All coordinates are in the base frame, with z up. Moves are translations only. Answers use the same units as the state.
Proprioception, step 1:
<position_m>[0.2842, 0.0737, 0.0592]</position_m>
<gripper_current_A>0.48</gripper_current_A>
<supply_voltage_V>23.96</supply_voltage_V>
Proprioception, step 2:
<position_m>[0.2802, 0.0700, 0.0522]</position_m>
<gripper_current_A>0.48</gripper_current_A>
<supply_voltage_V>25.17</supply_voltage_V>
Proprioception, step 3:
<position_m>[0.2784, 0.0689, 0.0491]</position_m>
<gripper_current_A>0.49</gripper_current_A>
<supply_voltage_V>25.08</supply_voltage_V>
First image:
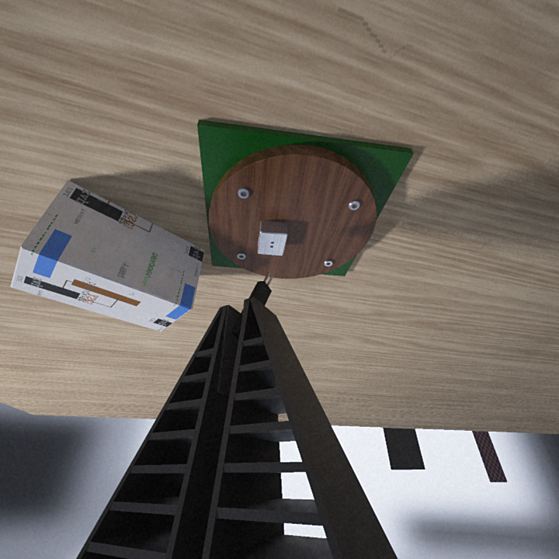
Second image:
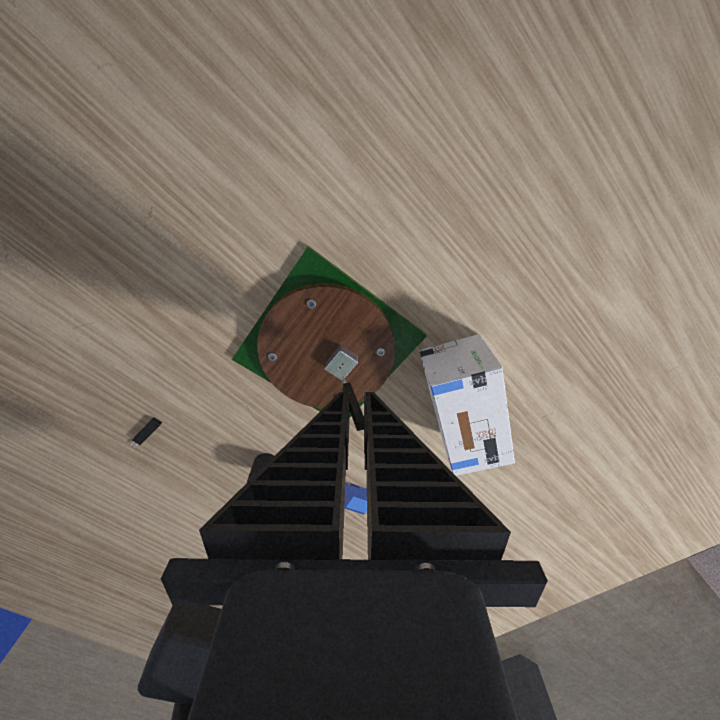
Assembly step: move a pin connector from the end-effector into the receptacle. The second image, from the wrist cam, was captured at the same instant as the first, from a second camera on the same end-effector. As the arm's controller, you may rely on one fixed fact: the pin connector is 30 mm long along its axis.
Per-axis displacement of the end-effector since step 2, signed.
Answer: [-0.0018, -0.0011, -0.0031]
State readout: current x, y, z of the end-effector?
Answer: [0.2784, 0.0689, 0.0491]
